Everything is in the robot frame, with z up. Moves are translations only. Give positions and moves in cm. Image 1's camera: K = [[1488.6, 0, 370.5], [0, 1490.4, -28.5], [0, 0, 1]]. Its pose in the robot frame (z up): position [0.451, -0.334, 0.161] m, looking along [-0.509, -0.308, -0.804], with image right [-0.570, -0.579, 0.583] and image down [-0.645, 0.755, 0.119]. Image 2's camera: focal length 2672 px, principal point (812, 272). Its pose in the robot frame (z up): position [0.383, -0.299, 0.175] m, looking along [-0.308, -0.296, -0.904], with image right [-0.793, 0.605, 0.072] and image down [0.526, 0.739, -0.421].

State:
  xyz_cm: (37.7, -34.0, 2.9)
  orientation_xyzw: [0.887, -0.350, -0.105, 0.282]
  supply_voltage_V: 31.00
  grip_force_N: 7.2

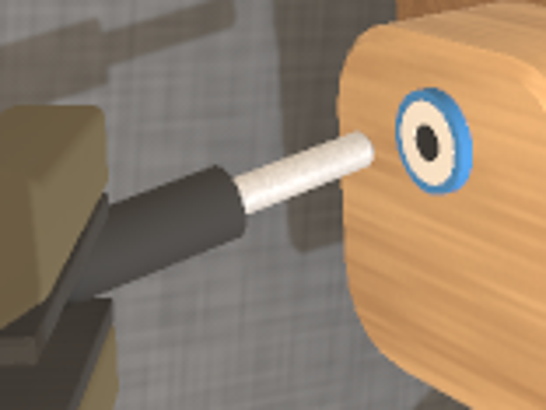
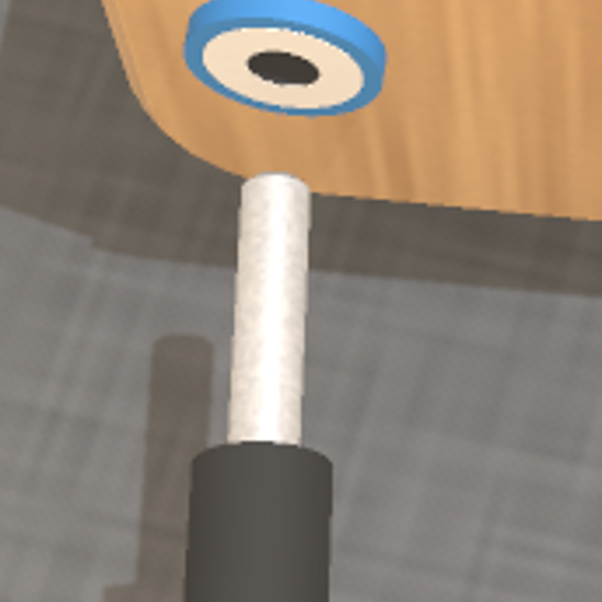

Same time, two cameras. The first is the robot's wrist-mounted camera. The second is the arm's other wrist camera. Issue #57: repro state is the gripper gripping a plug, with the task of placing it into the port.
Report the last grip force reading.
7.2 N

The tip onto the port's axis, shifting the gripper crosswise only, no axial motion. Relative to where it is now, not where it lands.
(0.0, 0.0, 0.4)

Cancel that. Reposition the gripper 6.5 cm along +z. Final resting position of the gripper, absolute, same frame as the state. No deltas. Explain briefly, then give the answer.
Now at (37.7, -34.0, 2.9)
Move by (0.0, 0.0, 6.5)
x: 37.7 + 0.0 = 37.7
y: -34.0 + 0.0 = -34.0
z: 2.9 + 6.5 = 9.4
Final answer: (37.7, -34.0, 9.4)
